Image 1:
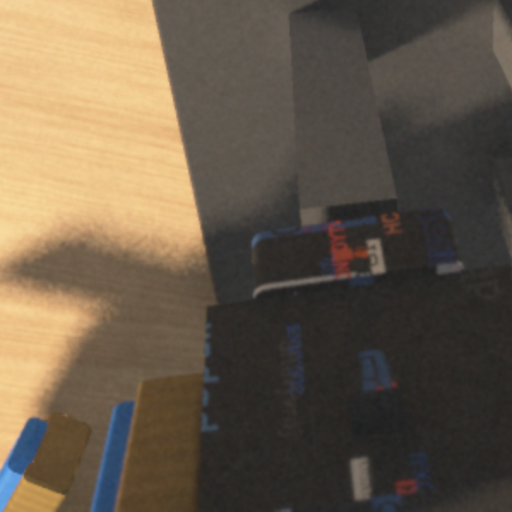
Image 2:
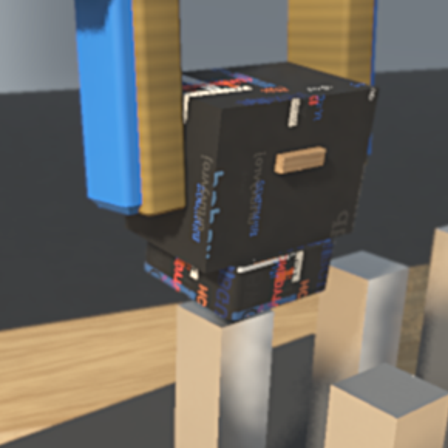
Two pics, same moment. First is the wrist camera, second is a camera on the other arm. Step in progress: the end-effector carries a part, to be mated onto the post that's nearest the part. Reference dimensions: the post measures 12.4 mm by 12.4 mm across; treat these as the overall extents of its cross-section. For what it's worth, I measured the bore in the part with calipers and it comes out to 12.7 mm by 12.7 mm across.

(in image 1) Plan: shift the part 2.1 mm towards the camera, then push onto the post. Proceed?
Not yet. Tilt the part's tail end 5.4° towards the camera, pivoting on its leading end. Then make that move, and guide it straight on.
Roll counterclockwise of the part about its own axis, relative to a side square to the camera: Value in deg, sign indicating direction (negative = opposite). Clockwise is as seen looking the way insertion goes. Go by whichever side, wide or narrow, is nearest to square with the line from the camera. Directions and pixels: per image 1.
-0.4
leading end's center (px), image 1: (358, 285)
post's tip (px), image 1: (352, 241)
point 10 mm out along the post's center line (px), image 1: (359, 294)
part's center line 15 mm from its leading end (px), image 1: (372, 385)
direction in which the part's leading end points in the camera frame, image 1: [-0.09, -0.59, 0.80]
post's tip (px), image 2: (225, 308)
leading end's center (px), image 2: (234, 279)
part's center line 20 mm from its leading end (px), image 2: (248, 169)
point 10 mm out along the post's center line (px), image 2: (227, 255)
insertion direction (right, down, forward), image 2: [-0.01, 0.91, 0.41]
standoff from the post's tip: 6.2 mm
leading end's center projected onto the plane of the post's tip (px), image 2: (233, 311)
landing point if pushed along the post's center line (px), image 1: (354, 254)
